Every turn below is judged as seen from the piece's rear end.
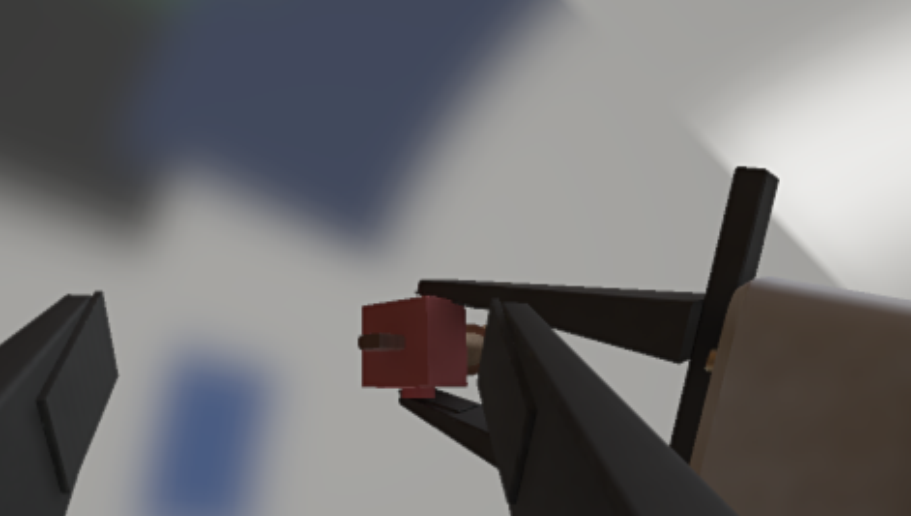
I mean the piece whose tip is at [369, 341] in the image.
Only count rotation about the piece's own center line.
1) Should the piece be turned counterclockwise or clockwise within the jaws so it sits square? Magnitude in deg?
Counterclockwise, 19°
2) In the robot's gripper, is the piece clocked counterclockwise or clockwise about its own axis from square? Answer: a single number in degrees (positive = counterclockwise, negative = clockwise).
-19
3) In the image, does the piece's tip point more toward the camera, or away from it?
Toward
